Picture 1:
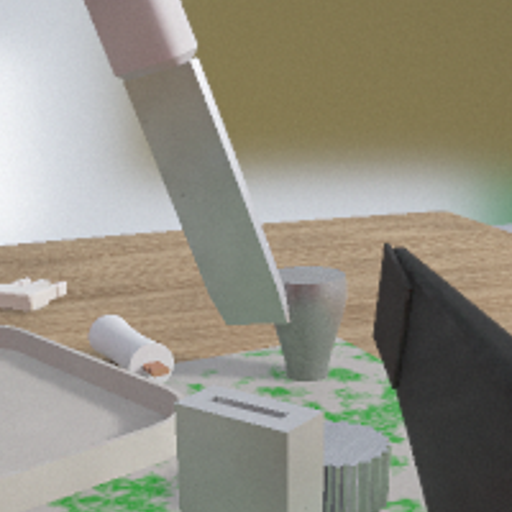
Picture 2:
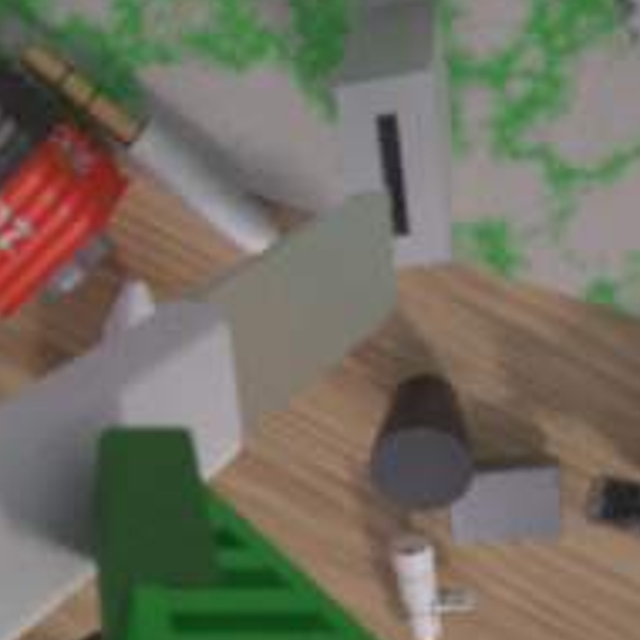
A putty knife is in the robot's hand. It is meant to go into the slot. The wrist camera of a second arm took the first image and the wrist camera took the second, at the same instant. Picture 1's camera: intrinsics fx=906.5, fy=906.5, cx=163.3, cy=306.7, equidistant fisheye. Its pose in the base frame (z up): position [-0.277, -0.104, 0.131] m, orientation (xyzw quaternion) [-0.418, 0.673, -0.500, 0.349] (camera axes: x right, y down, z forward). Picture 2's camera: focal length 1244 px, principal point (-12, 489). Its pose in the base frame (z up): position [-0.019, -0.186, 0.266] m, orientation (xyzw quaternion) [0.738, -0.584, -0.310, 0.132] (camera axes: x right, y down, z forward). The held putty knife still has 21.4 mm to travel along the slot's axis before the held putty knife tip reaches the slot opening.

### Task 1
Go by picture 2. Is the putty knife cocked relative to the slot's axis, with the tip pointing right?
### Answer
Yes

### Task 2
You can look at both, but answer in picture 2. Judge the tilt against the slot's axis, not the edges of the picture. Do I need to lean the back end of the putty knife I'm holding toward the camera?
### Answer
No.

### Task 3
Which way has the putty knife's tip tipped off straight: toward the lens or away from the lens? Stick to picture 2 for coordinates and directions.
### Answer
Away from the lens, by 6°.

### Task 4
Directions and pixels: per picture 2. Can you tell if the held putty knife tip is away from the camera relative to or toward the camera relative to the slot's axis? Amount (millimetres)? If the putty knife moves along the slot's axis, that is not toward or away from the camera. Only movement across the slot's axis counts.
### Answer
3 mm away

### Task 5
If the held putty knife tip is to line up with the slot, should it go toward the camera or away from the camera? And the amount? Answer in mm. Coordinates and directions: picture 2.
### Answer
3 mm toward
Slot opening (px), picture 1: (247, 407)
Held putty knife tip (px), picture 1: (257, 323)
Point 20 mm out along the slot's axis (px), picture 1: (245, 327)
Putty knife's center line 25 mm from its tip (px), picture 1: (220, 225)
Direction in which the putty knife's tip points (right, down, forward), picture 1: [0.37, 0.87, 0.33]
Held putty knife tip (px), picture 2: (389, 245)
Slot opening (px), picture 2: (393, 176)
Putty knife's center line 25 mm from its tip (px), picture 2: (326, 290)
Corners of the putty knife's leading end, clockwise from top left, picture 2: (381, 188), (389, 187), (397, 301), (390, 301)
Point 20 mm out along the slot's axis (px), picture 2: (386, 222)
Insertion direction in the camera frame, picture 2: [0.30, -0.56, 0.77]
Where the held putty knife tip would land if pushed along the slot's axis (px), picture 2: (396, 194)
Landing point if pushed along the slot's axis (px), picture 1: (259, 409)
